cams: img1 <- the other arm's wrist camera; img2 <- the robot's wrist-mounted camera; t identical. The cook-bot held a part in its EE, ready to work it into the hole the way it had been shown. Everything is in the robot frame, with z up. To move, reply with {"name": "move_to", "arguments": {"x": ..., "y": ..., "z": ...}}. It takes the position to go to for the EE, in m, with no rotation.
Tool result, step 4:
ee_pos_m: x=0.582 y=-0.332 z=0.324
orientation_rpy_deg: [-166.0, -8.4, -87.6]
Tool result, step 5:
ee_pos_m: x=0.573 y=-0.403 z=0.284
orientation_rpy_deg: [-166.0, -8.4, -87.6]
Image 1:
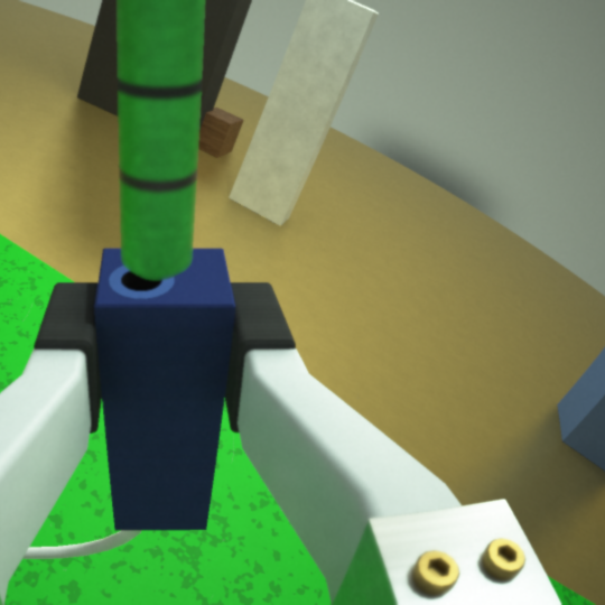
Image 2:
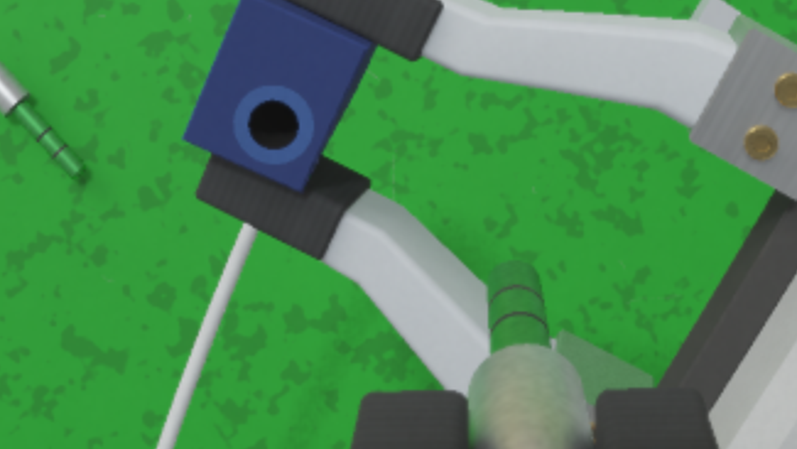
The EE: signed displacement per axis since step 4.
x=-0.009 y=-0.071 z=-0.040
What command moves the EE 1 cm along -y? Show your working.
Now at x=0.573 y=-0.403 z=0.284
Move by x=0.000 y=-0.010 z=0.000
x: 0.573 + 0.000 = 0.573
y: -0.403 - 0.010 = -0.413
z: 0.284 + 0.000 = 0.284
So: {"name": "move_to", "arguments": {"x": 0.573, "y": -0.413, "z": 0.284}}
